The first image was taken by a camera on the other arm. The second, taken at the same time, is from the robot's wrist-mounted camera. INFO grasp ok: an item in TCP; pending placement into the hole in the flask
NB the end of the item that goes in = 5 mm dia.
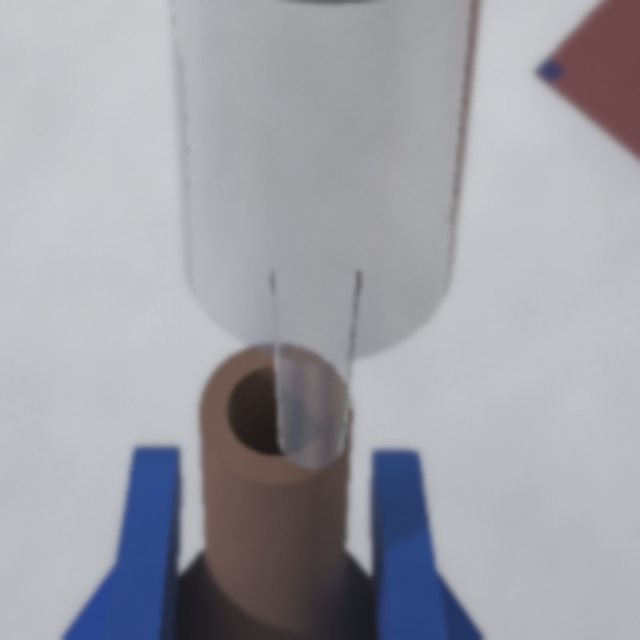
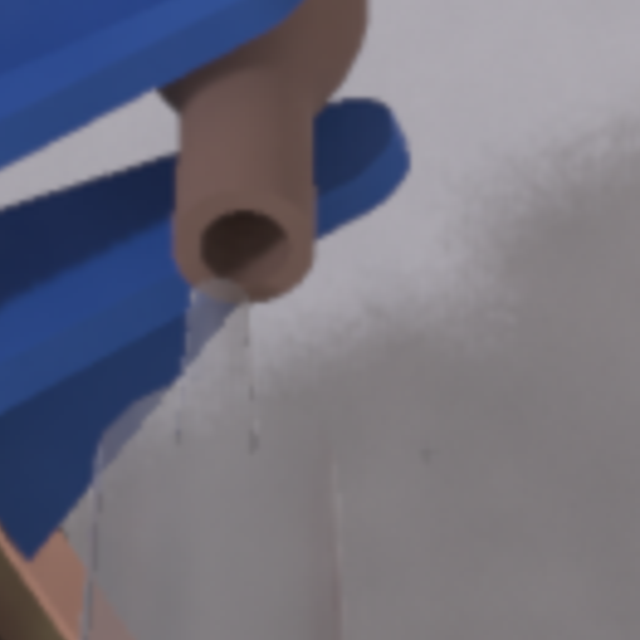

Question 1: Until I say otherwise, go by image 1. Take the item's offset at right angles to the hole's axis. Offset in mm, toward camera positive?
2.9 mm
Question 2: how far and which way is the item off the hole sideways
2.3 mm right
